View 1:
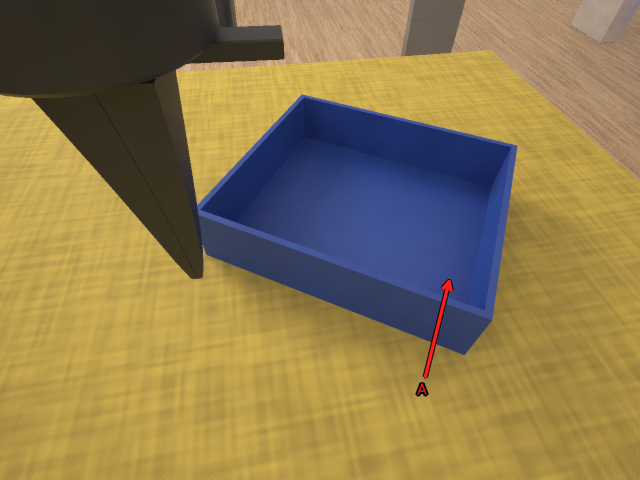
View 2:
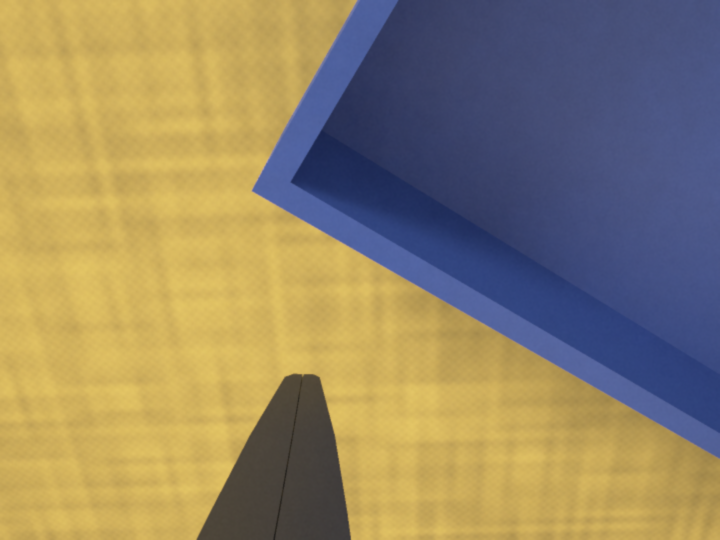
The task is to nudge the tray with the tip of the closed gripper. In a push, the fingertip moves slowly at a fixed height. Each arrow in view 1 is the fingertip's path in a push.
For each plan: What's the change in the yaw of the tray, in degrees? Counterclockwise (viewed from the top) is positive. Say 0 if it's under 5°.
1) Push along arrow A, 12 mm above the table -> 15
